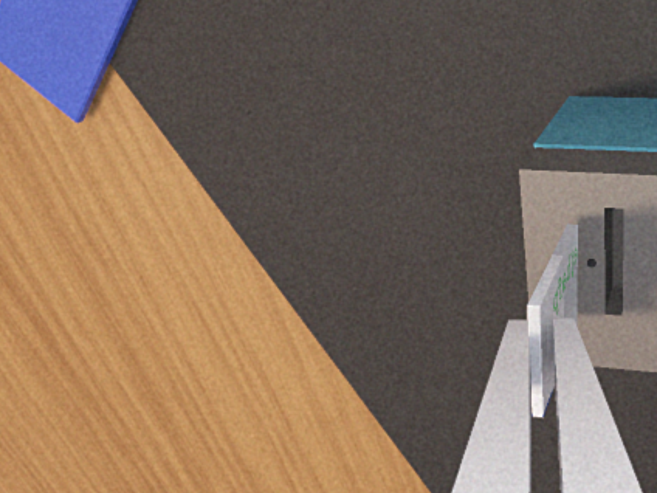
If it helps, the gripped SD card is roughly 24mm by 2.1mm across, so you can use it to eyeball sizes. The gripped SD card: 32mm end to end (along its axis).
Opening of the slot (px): [613, 264]
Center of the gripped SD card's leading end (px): [572, 275]
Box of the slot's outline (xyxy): [604, 207, 624, 315]
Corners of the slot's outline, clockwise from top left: [604, 207], [624, 208], [622, 315], [604, 314]
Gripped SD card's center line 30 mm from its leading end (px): [538, 358]
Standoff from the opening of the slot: 2.8 mm
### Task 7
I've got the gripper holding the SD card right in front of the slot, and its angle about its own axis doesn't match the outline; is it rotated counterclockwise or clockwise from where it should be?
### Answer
It's rotated 2° clockwise from where it should be.
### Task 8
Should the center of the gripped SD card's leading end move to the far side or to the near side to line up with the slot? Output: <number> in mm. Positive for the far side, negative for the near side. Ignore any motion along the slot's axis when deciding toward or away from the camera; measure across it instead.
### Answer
-4.2
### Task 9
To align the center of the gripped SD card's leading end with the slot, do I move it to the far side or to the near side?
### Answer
Near side
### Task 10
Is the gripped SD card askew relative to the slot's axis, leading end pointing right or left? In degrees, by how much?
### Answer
Right, 1 degree
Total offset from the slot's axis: 8.6 mm
